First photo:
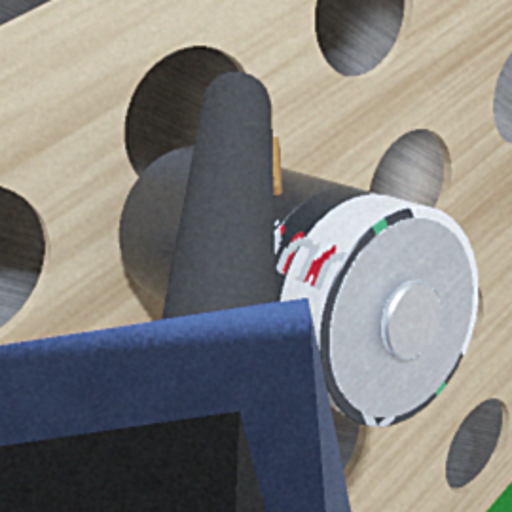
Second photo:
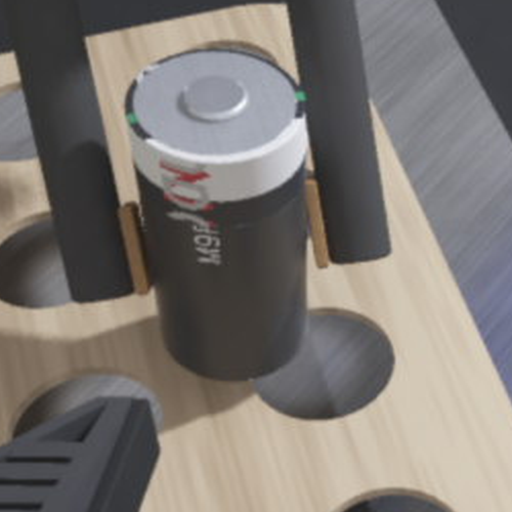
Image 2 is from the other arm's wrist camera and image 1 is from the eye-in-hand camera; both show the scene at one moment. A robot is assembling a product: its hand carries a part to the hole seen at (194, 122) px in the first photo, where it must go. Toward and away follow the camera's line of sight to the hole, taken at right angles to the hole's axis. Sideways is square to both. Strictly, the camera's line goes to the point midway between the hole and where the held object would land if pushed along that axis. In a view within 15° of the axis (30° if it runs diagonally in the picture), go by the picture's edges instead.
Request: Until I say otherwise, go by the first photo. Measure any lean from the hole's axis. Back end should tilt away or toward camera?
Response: away
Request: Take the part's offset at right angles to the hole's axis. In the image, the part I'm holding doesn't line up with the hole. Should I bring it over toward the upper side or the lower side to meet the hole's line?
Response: upper
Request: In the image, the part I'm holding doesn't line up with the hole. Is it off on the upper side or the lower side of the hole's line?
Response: lower
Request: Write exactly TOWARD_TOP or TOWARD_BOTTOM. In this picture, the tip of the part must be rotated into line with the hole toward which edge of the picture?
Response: TOWARD_TOP
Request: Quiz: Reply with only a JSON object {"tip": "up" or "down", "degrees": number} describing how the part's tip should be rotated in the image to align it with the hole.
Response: {"tip": "up", "degrees": 4}
